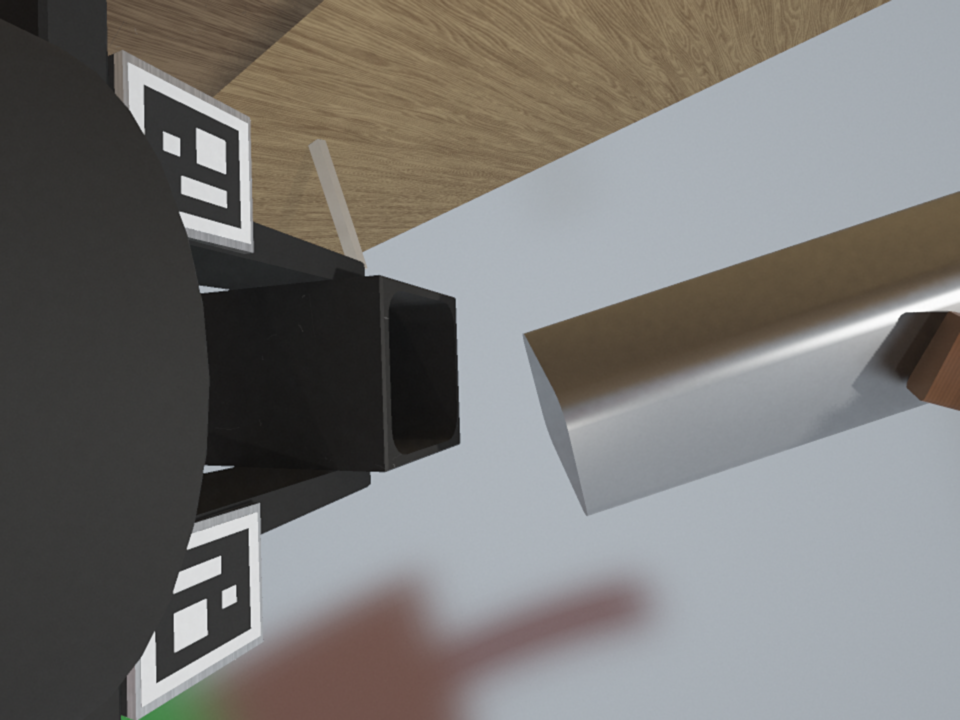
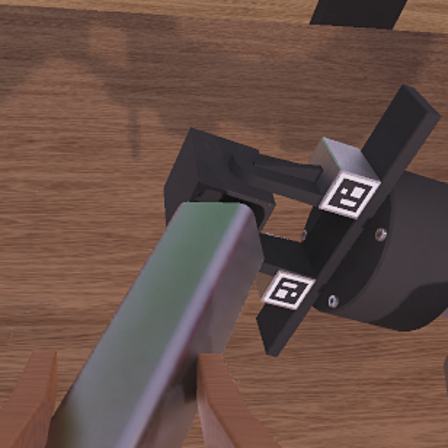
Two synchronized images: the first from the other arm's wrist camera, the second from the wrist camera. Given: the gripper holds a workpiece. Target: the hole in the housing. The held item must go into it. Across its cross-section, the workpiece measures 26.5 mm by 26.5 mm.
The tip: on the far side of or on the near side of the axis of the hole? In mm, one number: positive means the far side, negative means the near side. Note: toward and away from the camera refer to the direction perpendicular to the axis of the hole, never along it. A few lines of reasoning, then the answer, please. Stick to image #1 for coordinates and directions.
Image #1: tip at (553,421), hole at (427,371)
Image #2: tip at (220,234), hole at (220,226)
Let g be the gap along the axis, d the offset away from image #1's camera, and s the offset downward in image #1
s ≈ 9.2 mm
In image #1 it looks 21.8 mm out along the axis: 0.9 g + 0.43 d - 0.02 s = 21.8
In image #2 it looks -0.4 mm across the axis (right is positive): -0.81 d + 0.58 s = -0.4
Solving: g = 21.0 mm, d = 7.1 mm
Final answer: 7.1

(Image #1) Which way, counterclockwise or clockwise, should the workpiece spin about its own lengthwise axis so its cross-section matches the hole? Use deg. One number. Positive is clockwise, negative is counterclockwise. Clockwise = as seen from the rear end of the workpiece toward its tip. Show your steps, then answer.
Across its tip, its midline runs from (538,361) to (566,474)
Matched to the hole, that would run from (529,350) to (577,494)
So it's rolled about 36° counterclockwise
Final answer: 36

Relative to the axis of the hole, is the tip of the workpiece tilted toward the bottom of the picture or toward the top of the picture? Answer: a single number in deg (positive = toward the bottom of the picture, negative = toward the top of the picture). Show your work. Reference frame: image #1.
Tip at (553,421)
50 mm back along its center line: (822,333)
If it were straight, that would be at (894,422)
The difference has a component of 92.6 px toward the top of the picture
At about 6.24 px/mm, that's 92.6 / 6.24 = 14.8 mm
Its rear end leans asin(14.8 / 50) = 17° that way, so its tip points toward the bottom of the picture
Final answer: 17

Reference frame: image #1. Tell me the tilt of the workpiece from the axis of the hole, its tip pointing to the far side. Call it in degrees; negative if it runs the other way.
-19

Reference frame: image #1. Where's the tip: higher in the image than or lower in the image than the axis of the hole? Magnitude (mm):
9.2 mm lower

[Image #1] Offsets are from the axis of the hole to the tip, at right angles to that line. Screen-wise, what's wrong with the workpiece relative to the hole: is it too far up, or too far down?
It's too far down on the screen.

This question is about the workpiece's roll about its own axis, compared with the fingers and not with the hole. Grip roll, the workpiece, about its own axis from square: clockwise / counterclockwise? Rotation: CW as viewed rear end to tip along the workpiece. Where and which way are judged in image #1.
Counterclockwise
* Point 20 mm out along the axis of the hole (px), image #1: (536,368)
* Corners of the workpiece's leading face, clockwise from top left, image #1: (519,324), (562,407), (590,527), (547,431)
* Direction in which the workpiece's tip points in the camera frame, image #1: [-0.95, 0.31, -0.01]
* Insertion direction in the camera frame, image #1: [-0.94, 0.04, 0.34]
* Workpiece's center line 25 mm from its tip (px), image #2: (194,285)
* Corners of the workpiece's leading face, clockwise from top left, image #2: (174,201), (251,203), (266,266), (193,261)
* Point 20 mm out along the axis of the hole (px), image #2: (226,259)
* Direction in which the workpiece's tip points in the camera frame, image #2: [0.43, -0.65, 0.62]
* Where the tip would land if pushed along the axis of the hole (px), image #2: (214,200)
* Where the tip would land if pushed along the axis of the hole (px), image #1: (443,421)
